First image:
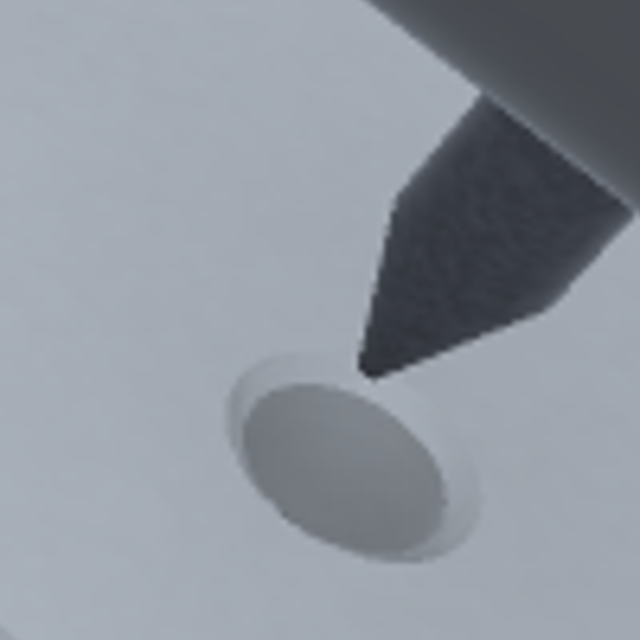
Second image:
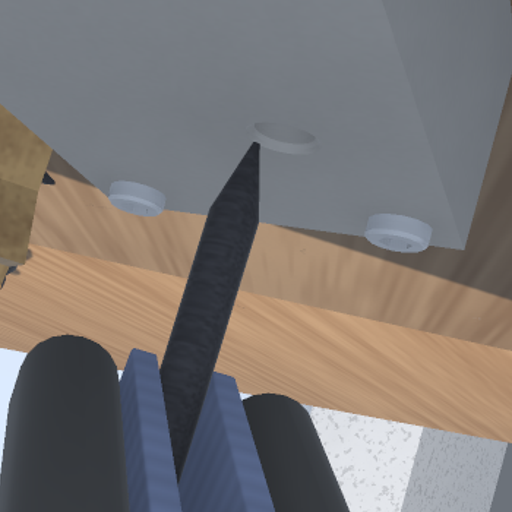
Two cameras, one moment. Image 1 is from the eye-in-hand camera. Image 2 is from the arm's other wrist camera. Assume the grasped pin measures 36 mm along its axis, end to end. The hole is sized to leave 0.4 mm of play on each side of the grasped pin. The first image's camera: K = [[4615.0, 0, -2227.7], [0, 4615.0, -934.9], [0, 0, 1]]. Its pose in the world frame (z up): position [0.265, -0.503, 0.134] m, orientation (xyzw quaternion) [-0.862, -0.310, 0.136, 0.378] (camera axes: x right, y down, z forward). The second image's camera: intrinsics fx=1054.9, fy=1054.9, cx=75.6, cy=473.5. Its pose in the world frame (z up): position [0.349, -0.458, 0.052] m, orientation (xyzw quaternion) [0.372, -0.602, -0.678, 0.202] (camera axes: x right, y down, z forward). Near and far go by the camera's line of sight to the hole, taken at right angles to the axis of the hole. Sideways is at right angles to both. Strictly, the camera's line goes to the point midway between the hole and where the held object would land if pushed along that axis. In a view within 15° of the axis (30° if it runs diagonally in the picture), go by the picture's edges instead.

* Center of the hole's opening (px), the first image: [353, 455]
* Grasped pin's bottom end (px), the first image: [369, 369]
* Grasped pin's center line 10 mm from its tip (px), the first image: [537, 176]
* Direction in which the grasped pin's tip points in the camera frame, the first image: [-0.05, 0.71, 0.71]
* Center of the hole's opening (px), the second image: [282, 138]
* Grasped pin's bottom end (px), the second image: [256, 143]
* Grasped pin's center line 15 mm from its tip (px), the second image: [205, 309]
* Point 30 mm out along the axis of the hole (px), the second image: [189, 485]
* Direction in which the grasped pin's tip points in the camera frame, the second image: [0.30, -0.95, 0.05]
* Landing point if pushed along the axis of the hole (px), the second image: [256, 141]
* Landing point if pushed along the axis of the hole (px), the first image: [367, 372]
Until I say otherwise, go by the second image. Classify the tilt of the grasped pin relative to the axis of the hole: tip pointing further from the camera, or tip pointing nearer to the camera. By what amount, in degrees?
3° further
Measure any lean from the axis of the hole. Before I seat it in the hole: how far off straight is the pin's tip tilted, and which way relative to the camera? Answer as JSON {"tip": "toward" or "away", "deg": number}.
{"tip": "away", "deg": 3}
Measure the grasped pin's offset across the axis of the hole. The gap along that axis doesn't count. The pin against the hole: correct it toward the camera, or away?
toward the camera
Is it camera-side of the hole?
No.
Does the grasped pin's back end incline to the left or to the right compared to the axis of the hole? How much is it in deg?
2° left
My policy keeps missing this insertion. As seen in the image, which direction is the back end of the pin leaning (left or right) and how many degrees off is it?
Left, 2 degrees
